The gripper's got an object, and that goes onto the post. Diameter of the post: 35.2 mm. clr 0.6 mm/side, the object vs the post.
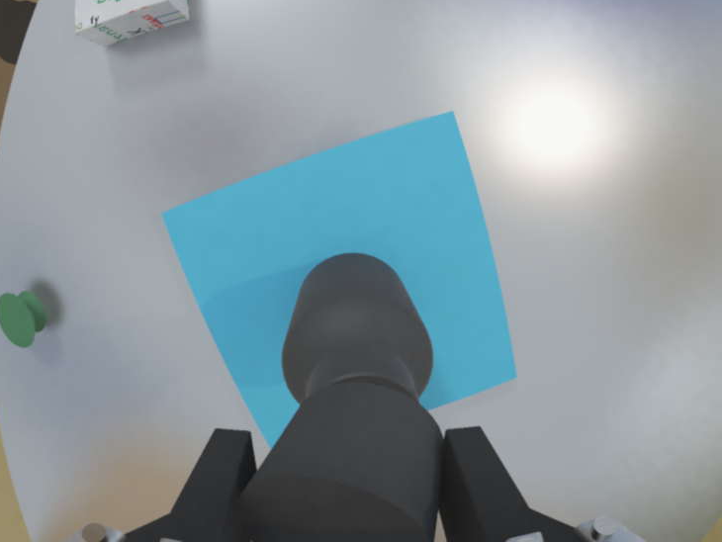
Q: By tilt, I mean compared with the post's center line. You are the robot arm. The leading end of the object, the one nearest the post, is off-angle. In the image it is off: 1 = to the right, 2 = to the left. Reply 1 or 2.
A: 1
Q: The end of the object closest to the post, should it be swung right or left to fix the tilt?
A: It should be swung left.
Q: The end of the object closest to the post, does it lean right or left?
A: It leans right.
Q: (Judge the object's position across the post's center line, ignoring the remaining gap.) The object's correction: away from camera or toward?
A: Away from the camera.
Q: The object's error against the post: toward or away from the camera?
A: Toward
